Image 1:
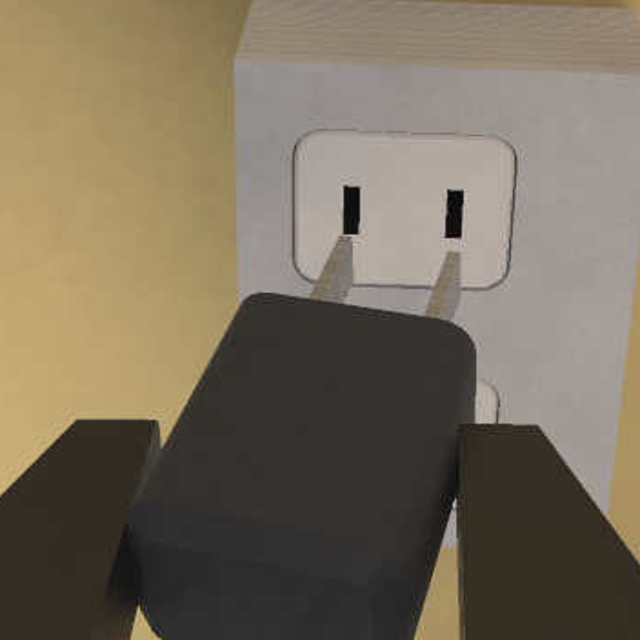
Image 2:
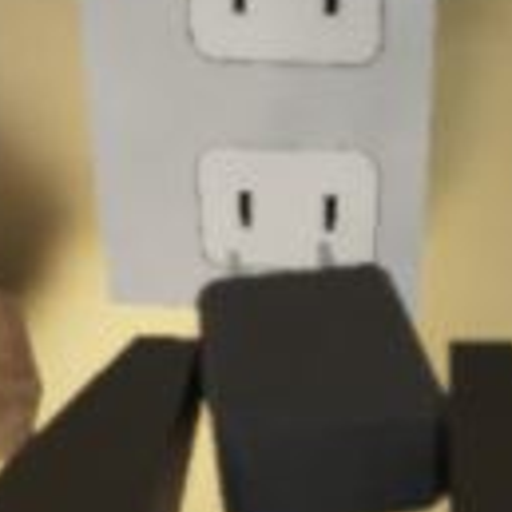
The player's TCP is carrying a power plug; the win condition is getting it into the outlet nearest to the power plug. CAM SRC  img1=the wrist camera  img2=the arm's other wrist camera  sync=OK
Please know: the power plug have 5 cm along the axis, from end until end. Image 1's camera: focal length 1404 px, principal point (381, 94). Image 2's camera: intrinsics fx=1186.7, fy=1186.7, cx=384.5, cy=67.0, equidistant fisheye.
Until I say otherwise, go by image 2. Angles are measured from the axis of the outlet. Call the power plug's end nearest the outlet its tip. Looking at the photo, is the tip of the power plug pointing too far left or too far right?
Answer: It's pointing too far left.
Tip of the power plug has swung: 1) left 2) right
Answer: 1
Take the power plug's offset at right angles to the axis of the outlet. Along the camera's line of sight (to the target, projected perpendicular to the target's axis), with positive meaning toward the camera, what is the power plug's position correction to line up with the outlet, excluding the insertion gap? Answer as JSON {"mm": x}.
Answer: {"mm": 1}
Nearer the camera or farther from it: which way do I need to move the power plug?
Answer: Nearer the camera.
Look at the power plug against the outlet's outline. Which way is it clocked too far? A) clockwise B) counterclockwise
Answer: B
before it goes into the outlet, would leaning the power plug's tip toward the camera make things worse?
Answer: no
